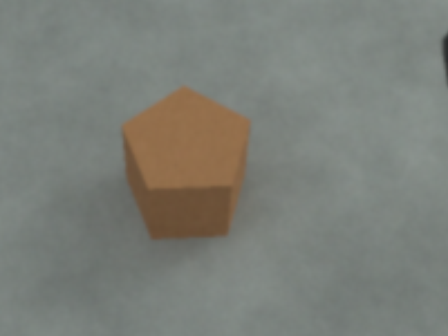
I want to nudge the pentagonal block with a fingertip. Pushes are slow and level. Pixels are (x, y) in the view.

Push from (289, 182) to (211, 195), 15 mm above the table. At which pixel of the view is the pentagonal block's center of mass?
(187, 167)

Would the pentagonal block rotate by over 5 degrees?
Yes
